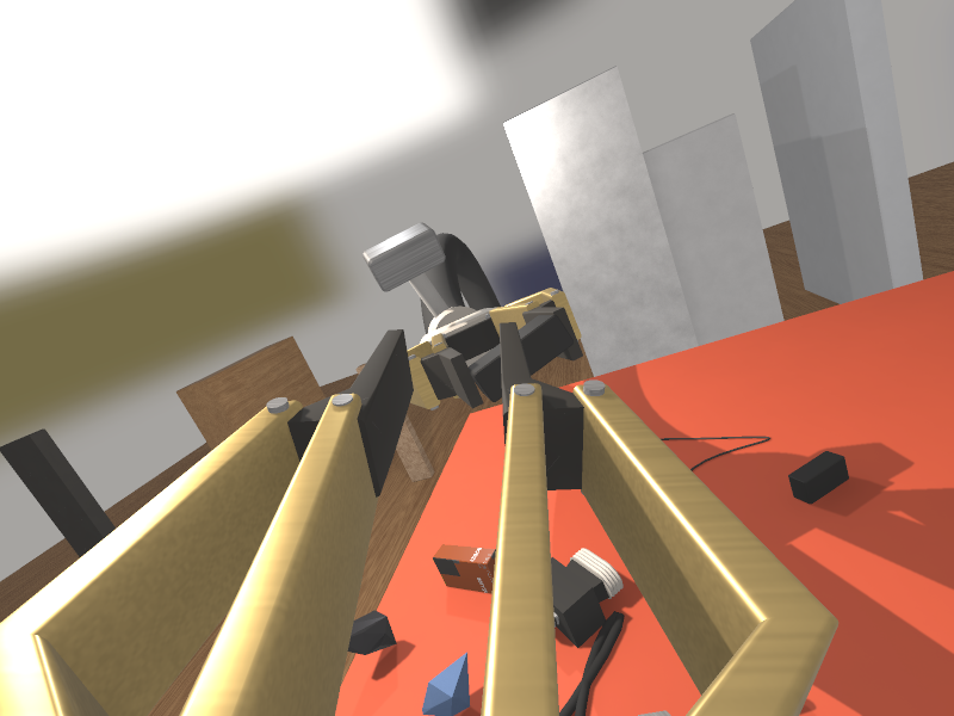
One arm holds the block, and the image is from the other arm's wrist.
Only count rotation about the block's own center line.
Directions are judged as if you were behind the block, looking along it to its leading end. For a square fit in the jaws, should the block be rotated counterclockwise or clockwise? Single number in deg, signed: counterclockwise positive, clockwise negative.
12
